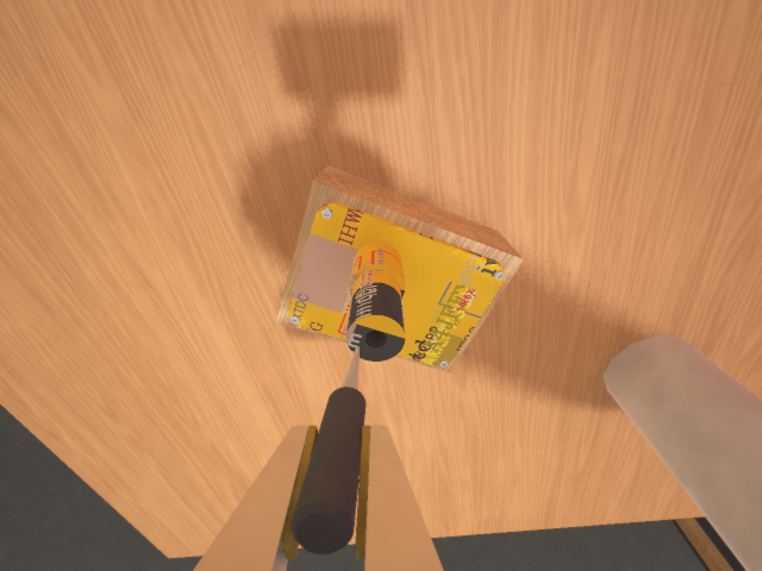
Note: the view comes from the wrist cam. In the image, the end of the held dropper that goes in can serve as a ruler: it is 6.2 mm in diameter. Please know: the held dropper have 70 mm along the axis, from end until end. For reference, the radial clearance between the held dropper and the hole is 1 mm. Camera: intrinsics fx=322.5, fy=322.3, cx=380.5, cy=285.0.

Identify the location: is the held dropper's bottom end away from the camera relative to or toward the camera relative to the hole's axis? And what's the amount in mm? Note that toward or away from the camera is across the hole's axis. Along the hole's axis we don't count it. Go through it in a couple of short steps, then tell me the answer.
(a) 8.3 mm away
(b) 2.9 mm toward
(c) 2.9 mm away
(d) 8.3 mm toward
Tip at [358, 347], hole at [375, 339]
Gap along the axis ≈ 1.8 mm
Pushed straight in, it lands at [358, 344]
Its miss has a component of 6.2 px away from the camera
Scale that way ≈ 2.13 px/mm
Offset = 6.2 / 2.13 = 2.9 mm
So: c

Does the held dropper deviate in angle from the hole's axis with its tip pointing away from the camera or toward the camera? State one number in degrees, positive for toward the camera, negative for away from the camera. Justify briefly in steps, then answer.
If it were straight, the held dropper would be seen about 41° from end-on
It's seen about 24° from end-on
Its tail end leans 41 - 24 = 17° toward the camera, so its tip points away from the camera
So: -17

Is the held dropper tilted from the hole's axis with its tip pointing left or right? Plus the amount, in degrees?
Right, 2°
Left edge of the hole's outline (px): [364, 338]
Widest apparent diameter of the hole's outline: 22 px
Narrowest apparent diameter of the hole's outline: 17 px
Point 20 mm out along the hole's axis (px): [374, 380]
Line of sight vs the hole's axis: 39°
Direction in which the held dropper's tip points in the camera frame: [0.01, -0.22, 0.98]
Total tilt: 17°
